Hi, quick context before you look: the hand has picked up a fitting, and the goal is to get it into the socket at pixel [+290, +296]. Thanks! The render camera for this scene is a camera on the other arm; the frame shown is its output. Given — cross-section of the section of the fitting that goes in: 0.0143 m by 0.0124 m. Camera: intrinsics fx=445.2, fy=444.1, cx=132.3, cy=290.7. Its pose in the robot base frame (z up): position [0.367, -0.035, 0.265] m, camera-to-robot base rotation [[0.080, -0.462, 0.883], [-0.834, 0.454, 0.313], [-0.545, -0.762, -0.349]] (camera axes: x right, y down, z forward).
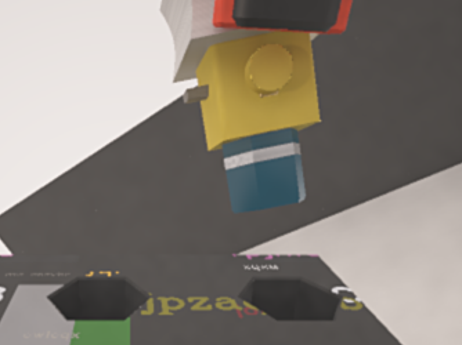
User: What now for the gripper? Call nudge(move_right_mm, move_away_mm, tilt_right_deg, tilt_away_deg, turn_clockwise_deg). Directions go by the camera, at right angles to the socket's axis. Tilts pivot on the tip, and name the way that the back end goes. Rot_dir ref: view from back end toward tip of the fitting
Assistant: nudge(6.0, -17.6, 16, -12, 3)
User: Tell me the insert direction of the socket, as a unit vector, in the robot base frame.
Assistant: [0.00, 0.55, -0.84]
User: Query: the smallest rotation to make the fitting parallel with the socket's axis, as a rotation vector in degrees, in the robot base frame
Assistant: [13, -13, -9]
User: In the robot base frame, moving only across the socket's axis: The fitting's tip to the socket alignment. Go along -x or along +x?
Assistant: -x
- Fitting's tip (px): [269, 206]
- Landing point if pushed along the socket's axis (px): [262, 253]
